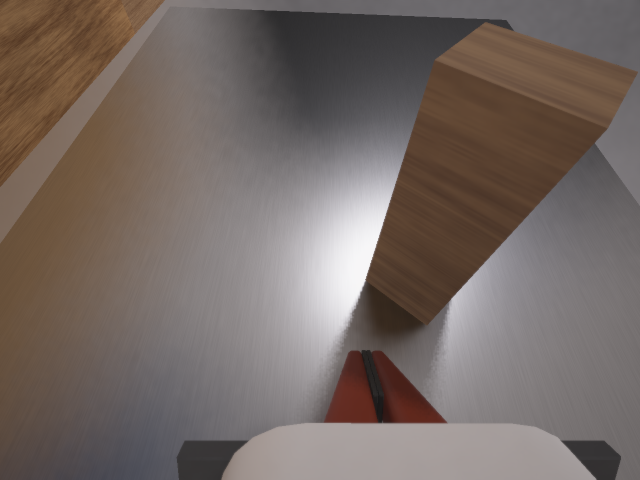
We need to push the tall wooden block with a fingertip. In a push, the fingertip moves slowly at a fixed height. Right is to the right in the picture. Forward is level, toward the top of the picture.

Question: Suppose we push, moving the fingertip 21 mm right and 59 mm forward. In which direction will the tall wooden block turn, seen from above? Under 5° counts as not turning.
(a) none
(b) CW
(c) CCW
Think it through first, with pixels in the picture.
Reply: The push goes from (365, 362) to (395, 250).
In the picture, it goes mostly up.
The center of mass is at (448, 216). Projected to the push's height, it's at (416, 271).
The push's line passes left of the center of mass.
Pushing up, left of the center of mass, turns it clockwise.
Answer: b
